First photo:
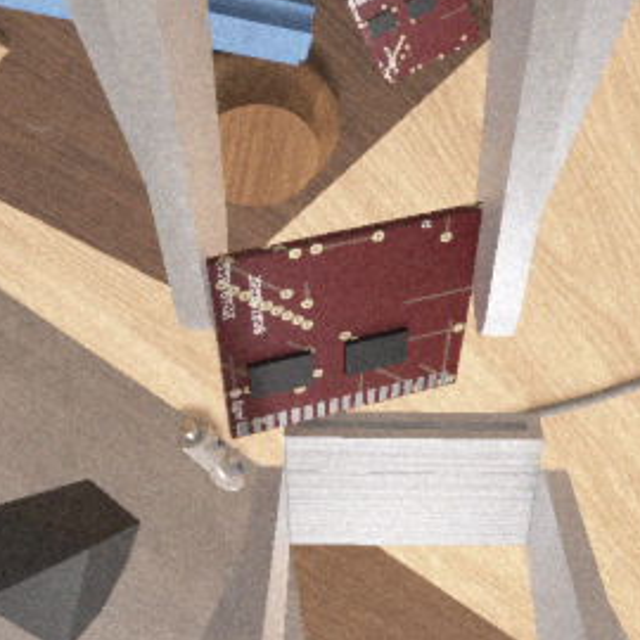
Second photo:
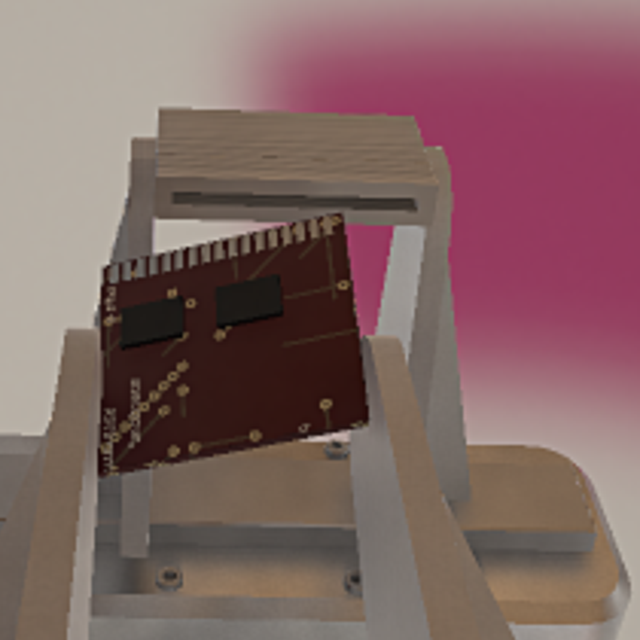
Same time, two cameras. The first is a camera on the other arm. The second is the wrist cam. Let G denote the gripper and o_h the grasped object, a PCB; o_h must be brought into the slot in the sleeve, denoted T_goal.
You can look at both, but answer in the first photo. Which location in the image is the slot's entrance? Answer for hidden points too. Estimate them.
[413, 425]
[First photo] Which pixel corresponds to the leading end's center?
[345, 407]
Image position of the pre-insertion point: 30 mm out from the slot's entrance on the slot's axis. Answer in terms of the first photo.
[423, 258]
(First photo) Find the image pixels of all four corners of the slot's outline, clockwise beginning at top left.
[300, 419], [525, 422], [527, 430], [299, 427]
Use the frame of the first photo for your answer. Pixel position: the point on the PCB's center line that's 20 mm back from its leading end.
[347, 320]
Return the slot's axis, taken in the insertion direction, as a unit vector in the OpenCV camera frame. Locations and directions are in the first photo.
[-0.04, 0.76, 0.65]
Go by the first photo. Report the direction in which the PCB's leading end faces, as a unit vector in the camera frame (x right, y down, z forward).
[-0.07, 0.54, 0.84]
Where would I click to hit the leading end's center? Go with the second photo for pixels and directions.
[221, 242]
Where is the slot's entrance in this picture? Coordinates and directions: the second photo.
[295, 201]
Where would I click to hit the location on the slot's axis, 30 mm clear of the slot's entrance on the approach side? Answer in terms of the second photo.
[312, 313]
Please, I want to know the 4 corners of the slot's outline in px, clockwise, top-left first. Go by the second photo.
[171, 191], [419, 199], [418, 211], [171, 204]
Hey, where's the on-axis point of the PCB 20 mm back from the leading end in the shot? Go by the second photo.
[226, 350]
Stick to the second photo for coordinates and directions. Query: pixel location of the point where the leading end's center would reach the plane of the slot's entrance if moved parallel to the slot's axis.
[220, 221]
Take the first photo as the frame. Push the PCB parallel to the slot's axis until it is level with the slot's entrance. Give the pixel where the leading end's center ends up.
[345, 438]
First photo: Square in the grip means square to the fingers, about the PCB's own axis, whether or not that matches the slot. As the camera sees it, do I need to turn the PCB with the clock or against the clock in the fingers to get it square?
with
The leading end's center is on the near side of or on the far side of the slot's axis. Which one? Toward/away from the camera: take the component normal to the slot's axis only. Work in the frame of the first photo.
Near side
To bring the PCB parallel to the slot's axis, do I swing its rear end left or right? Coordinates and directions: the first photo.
Left
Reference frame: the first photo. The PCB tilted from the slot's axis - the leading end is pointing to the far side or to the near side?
Far side
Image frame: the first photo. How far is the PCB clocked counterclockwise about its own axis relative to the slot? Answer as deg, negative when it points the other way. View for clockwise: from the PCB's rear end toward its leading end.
19.5
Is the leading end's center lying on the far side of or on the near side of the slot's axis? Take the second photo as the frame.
Far side
